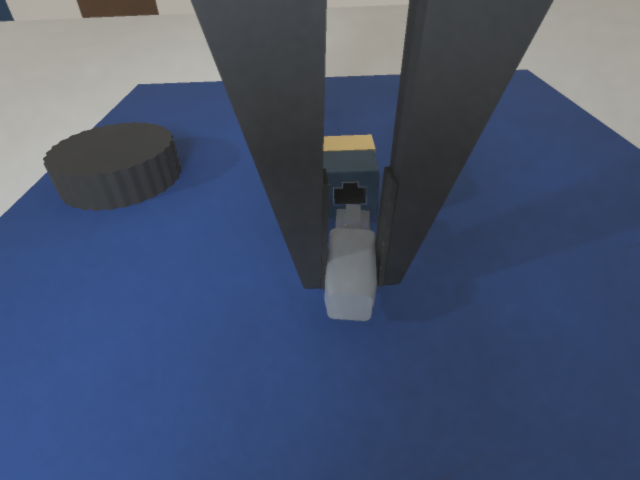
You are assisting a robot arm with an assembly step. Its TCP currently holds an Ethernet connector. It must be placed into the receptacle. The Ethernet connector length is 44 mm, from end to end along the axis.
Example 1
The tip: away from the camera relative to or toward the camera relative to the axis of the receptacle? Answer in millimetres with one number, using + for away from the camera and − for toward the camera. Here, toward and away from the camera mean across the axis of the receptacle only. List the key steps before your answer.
Tip at [352, 216], receptacle at [350, 196]
Gap along the axis ≈ 11.4 mm
Pushed straight in, it lands at [350, 199]
Its miss has a component of 3.7 px away from the camera
Scale that way ≈ 2.21 px/mm
Offset = 3.7 / 2.21 = 1.7 mm
=> 1.7
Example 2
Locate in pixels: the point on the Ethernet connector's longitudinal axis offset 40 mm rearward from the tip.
[349, 297]
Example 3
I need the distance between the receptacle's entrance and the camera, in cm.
16.0 cm
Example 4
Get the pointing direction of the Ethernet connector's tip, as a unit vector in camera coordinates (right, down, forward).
[0.08, -0.62, 0.78]
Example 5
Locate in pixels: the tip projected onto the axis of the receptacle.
[352, 212]
